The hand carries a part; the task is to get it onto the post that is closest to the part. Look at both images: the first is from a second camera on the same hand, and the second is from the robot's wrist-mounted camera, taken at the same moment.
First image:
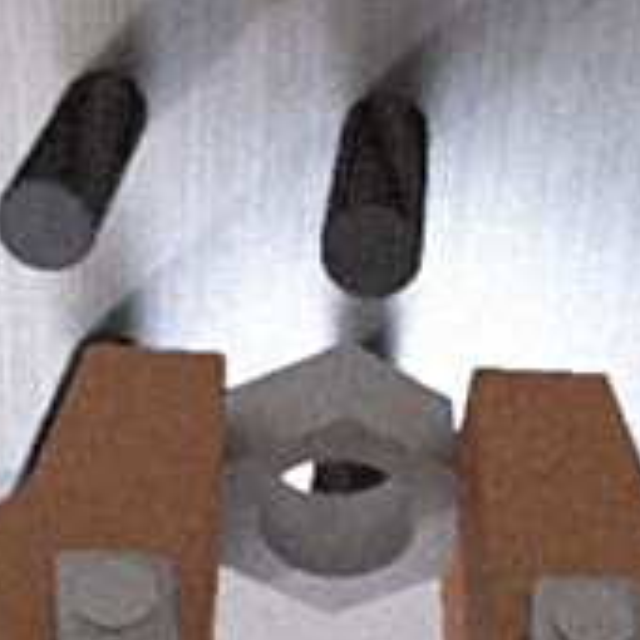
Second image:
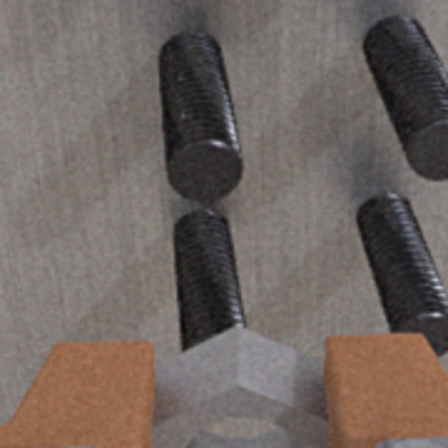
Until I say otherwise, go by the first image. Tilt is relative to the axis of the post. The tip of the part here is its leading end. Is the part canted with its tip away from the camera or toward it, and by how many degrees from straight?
Tip toward the camera, 6°
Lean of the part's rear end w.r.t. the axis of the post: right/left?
right
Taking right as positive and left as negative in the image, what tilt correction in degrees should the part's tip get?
5°
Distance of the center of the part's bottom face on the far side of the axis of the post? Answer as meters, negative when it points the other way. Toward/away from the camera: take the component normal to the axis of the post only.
-0.003
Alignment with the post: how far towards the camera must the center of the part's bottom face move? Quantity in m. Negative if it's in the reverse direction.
-0.003
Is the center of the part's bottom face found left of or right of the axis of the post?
left
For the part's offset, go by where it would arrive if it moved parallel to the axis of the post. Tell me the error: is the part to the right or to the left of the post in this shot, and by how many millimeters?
To the left, 1 millimeter
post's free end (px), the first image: [370, 255]
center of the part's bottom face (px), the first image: [337, 439]
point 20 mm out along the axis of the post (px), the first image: [357, 371]
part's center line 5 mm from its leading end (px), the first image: [338, 486]
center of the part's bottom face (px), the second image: [240, 397]
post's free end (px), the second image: [205, 173]
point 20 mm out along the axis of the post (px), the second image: [219, 282]
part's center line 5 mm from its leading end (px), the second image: [241, 434]
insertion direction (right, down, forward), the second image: [-0.11, -0.53, 0.84]
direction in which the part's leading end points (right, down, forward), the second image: [-0.02, -0.45, 0.89]
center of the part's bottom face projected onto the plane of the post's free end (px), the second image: [212, 190]
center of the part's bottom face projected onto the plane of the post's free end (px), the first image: [365, 227]
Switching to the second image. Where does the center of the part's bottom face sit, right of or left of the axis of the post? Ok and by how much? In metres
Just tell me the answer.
right, 0.001 m
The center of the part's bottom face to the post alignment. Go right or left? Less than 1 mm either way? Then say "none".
none
